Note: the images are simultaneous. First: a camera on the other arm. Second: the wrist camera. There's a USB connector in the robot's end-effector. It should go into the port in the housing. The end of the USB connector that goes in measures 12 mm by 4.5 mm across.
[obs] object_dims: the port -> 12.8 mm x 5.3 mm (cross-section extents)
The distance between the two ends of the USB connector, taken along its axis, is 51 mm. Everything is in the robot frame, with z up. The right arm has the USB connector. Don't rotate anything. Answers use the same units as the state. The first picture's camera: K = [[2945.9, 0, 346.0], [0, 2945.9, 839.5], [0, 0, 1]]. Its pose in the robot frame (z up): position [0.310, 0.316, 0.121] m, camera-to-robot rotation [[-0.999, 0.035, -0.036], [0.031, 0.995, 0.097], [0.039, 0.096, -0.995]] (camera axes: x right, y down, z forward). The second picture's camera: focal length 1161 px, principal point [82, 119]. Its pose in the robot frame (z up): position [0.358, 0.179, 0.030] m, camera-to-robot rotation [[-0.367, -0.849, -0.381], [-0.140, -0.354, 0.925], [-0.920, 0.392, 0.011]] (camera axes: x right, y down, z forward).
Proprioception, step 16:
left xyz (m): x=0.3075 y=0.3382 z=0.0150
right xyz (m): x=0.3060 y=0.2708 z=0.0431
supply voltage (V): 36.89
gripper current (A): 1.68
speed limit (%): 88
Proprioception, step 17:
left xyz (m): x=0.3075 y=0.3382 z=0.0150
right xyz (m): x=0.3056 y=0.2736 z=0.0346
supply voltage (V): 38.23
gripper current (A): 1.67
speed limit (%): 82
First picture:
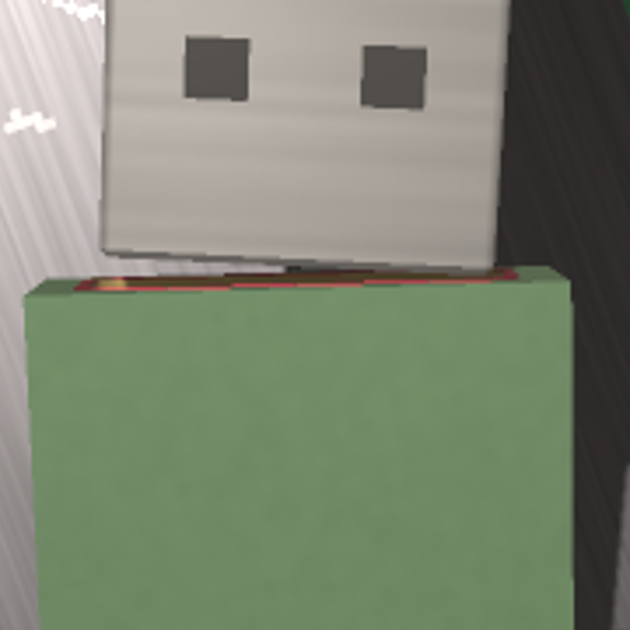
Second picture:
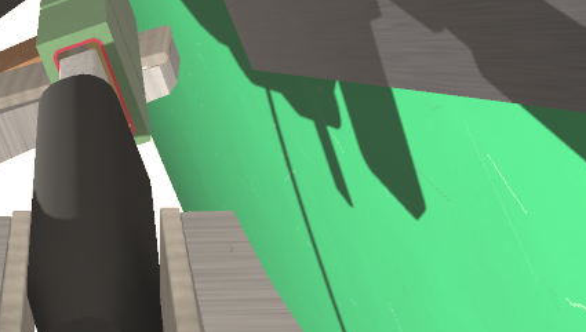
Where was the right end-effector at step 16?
x=0.3060 y=0.2708 z=0.0431
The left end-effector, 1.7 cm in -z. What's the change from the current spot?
x=0.0000 y=0.0000 z=-0.0170
